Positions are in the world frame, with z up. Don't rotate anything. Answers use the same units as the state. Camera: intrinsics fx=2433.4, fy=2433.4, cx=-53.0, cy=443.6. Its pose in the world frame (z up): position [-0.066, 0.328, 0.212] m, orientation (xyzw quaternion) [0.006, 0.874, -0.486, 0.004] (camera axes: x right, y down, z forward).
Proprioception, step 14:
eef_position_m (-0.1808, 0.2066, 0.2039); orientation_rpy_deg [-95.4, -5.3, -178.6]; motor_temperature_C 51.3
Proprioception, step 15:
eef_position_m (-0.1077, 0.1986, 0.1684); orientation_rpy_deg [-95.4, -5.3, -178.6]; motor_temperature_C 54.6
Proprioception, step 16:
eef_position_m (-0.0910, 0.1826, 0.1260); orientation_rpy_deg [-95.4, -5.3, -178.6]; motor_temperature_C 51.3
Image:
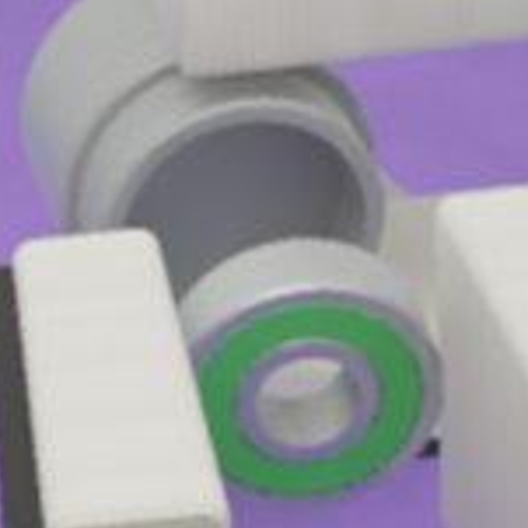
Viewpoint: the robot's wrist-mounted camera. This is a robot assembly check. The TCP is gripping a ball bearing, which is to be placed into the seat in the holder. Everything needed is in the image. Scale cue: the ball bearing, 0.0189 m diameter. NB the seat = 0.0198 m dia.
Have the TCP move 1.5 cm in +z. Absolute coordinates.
(-0.0910, 0.1826, 0.1410)

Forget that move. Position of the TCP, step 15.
(-0.1077, 0.1986, 0.1684)
